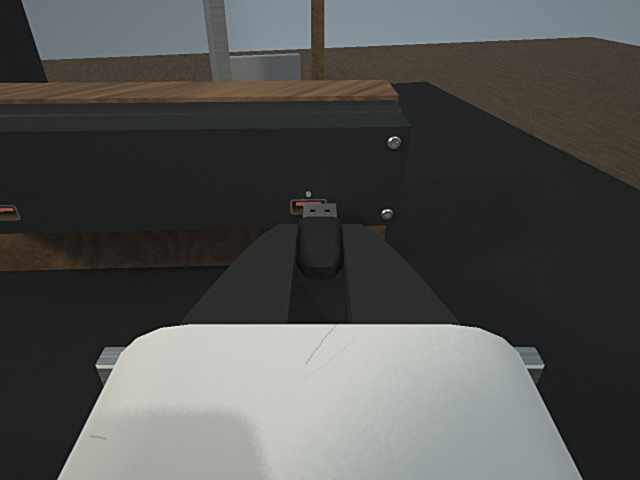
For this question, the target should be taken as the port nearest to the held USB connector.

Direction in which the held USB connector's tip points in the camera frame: [0.00, -0.55, 0.84]

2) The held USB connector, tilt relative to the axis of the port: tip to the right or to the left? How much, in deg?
Right, 2.7°
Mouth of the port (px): [308, 206]

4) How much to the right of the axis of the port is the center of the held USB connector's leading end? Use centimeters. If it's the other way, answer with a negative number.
+0.42

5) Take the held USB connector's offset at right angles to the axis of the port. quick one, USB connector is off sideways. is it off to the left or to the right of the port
to the right
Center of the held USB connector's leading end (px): [320, 208]
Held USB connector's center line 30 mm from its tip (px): [319, 255]
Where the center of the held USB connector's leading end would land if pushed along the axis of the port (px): [319, 203]
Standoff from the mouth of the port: 0.41 cm
